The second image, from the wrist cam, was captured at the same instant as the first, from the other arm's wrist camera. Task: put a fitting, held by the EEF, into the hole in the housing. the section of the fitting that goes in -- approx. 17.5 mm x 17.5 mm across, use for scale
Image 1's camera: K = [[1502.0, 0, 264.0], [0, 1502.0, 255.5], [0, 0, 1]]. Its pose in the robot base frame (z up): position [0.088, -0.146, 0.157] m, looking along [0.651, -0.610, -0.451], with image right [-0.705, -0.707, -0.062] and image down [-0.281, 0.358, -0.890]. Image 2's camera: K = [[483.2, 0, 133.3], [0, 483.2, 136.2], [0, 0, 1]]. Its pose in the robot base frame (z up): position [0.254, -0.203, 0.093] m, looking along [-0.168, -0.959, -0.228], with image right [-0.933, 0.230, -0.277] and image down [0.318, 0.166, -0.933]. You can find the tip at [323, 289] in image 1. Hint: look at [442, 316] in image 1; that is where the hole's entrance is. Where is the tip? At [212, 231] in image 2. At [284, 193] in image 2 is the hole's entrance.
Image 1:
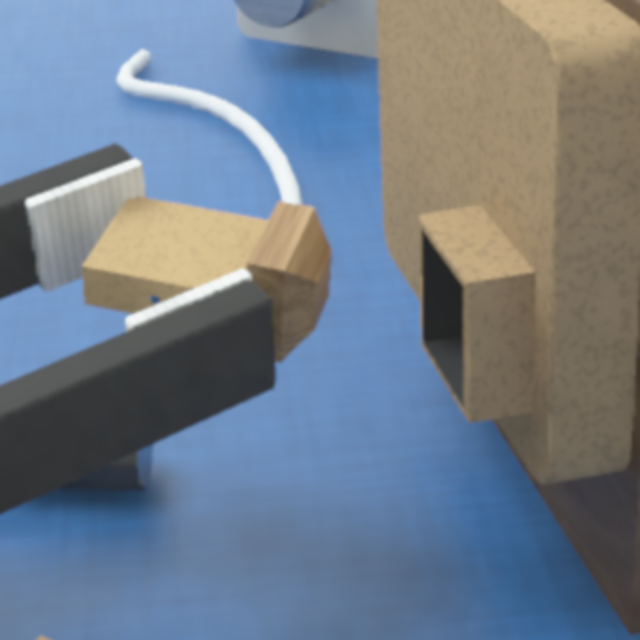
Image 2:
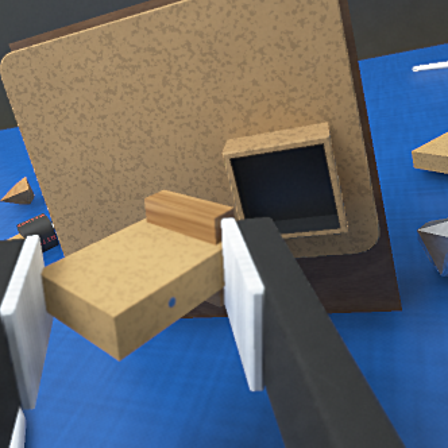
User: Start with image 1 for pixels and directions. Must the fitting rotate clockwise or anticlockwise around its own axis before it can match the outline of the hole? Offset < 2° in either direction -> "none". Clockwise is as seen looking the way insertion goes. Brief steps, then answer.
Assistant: Across its tip, its midline runs from [322, 312] to [325, 266]
Matched to the hole, that would run from [321, 314] to [326, 264]
So it's rolled about 9° clockwise
So: anticlockwise

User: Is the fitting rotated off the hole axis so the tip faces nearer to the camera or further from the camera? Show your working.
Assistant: If it were straight, the fitting would be seen about 79° from end-on
It's seen about 99° from end-on
Its tail end leans 99 - 79 = 20° further from the camera, so its tip points nearer to the camera
So: nearer

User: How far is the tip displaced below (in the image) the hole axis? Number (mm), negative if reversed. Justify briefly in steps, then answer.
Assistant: Tip at [323, 289], hole at [442, 316]
Gap along the axis ≈ 14.5 mm
Pushed straight in, it lands at [414, 275]
Its miss has a component of 44.8 px toward the top of the picture
Scale that way ≈ 6.67 px/mm
Offset = 44.8 / 6.67 = 6.7 mm
So: -6.7

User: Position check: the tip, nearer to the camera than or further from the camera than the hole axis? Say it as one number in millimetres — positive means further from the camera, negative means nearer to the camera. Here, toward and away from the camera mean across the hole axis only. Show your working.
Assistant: Image 1: tip at [323, 289], hole at [442, 316]
Image 2: tip at [212, 231], hole at [284, 193]
Let g be the gap along the axis, d the offset away from image 1's camera, and s the offset downward in image 1
s ≈ -6.7 mm
In image 1 it looks 17.0 mm out along the axis: 0.96 g + 0.26 d = 17.0
In image 2 it looks -13.1 mm across the axis (right is positive): -0.7 d + 0.71 s = -13.1
Solving: g = 14.5 mm, d = 11.9 mm
So: 11.9
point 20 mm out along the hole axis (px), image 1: [309, 338]
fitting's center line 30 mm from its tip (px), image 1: [138, 254]
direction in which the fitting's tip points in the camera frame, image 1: [0.96, 0.18, -0.20]
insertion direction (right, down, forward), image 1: [0.98, -0.15, 0.16]
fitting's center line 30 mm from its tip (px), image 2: [99, 297]
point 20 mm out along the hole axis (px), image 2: [280, 238]
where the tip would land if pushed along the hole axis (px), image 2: [223, 201]
